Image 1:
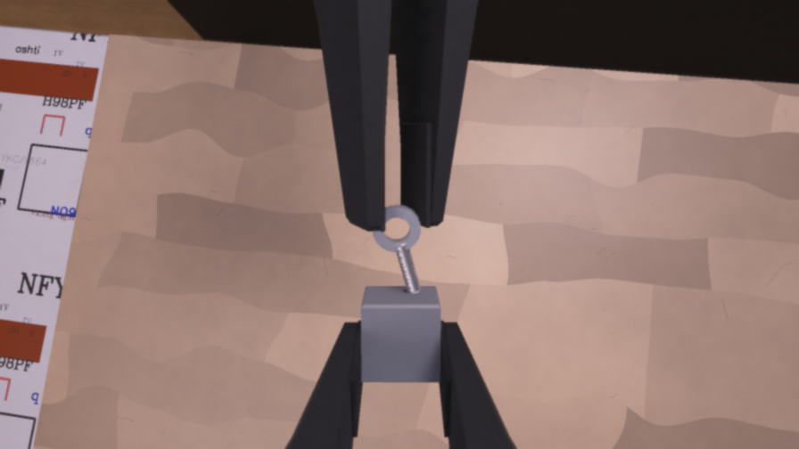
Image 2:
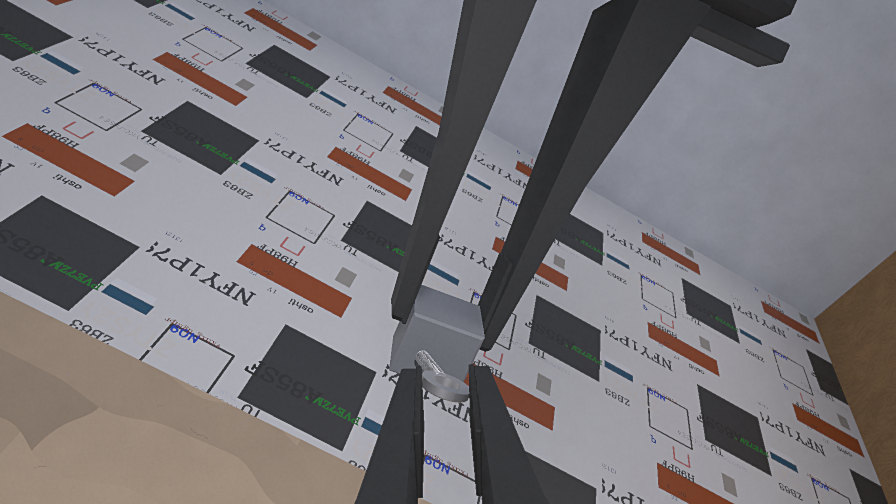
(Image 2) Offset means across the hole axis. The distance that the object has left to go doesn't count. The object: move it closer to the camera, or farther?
Farther
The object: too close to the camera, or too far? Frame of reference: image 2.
Too close
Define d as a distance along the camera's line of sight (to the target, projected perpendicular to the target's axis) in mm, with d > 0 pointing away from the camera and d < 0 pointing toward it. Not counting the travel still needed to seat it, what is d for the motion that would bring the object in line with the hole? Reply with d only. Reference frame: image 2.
2.3
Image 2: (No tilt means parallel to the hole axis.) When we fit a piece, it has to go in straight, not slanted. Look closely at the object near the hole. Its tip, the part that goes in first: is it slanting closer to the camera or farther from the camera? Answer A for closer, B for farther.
B
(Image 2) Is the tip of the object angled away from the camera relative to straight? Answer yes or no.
yes
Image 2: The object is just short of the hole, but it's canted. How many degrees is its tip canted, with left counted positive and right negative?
+18°
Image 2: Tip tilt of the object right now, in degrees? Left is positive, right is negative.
+18°
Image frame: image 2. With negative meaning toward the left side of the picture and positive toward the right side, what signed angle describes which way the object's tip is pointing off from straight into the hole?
-18°
